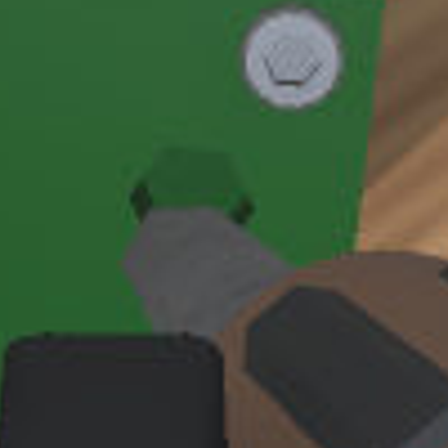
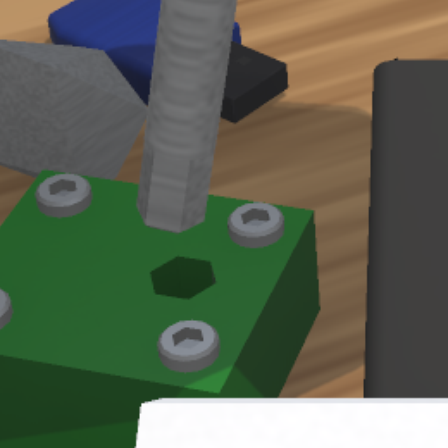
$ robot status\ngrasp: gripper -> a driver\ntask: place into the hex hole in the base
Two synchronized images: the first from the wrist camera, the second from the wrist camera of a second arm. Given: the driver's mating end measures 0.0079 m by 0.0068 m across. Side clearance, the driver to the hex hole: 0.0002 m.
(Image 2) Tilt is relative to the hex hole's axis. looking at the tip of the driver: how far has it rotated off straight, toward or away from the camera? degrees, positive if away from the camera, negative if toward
-3°

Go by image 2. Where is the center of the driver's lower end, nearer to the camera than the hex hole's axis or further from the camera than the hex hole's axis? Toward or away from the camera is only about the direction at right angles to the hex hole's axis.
Nearer

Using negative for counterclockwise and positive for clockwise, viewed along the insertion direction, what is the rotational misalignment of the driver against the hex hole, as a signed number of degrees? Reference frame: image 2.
-7°

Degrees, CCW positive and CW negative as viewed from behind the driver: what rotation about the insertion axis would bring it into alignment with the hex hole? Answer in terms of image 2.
-7°

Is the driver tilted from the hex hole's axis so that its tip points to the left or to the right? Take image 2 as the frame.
Left

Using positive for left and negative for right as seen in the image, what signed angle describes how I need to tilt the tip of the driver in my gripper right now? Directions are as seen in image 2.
-12°
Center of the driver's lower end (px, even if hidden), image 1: [181, 261]
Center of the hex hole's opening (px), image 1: [191, 203]
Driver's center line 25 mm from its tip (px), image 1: [245, 322]
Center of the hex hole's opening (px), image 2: [183, 277]
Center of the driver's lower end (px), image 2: [169, 216]
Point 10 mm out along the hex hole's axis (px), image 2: [174, 209]
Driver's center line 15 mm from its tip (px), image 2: [185, 102]
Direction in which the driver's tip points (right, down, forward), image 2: [-0.18, 0.85, 0.49]
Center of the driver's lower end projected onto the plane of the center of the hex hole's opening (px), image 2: [178, 284]
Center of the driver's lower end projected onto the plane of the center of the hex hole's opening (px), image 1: [188, 224]
